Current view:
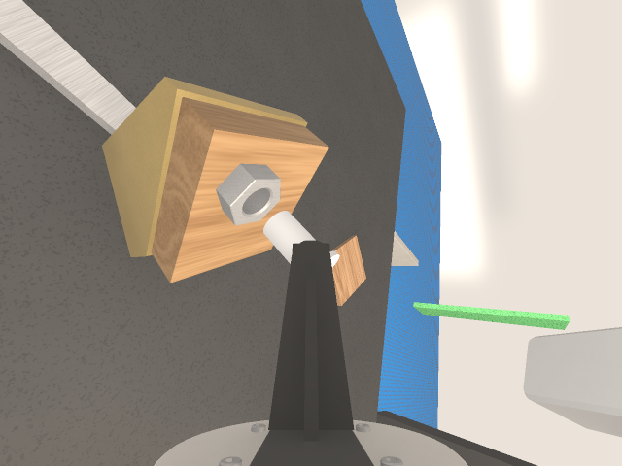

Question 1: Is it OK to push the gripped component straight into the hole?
Yes. It's lined up and straight, so push it straight in.
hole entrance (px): (258, 203)
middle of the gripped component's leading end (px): (276, 223)
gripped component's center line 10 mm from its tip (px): (292, 240)
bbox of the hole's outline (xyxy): [243, 189, 271, 215]
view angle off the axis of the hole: 57.4°
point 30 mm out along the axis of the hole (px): (303, 252)

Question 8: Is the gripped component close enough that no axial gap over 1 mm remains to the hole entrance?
no
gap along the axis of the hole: 12.9 mm
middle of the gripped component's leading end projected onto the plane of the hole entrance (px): (258, 202)
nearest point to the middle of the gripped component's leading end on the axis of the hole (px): (276, 223)
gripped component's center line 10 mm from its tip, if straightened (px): (292, 240)
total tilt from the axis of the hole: 0.2°
